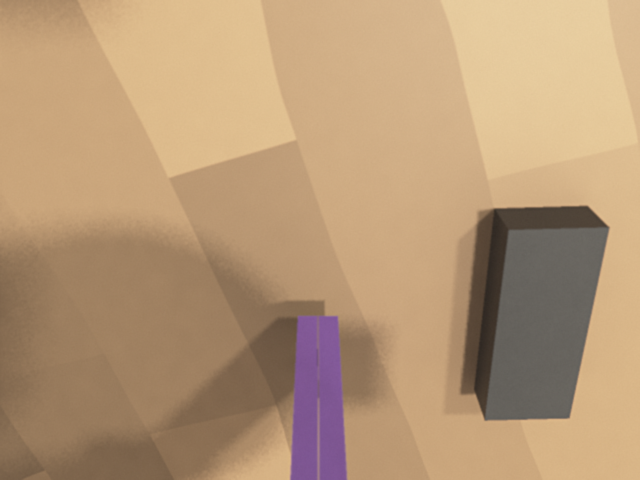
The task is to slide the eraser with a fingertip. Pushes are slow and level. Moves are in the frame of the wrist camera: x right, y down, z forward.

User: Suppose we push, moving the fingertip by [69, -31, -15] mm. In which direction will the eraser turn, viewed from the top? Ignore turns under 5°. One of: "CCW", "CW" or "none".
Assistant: CW
